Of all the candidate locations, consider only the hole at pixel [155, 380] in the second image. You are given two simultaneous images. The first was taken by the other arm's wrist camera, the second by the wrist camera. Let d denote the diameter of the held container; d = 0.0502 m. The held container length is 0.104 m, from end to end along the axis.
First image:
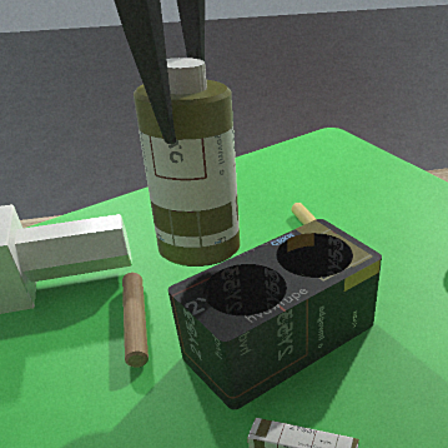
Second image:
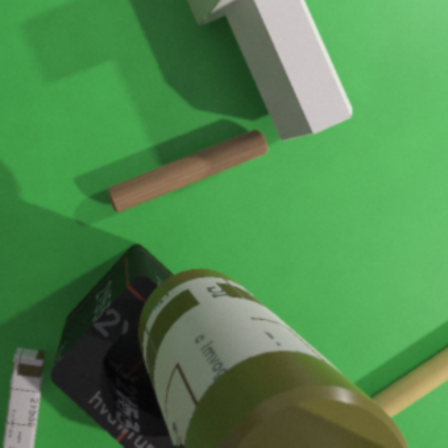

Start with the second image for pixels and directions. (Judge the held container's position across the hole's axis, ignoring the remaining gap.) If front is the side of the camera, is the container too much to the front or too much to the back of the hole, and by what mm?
Too much to the front, 26.0 mm.
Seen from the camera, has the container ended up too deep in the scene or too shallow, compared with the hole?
Too shallow
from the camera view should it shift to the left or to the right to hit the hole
to the left
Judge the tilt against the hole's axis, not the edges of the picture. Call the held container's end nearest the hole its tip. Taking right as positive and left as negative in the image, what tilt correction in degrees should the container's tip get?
6°
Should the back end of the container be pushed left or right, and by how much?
Left, 6°
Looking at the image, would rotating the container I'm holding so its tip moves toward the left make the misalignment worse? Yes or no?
Yes
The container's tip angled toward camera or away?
toward
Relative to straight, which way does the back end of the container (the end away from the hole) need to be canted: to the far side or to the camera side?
Camera side
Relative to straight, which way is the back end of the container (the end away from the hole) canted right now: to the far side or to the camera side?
Far side
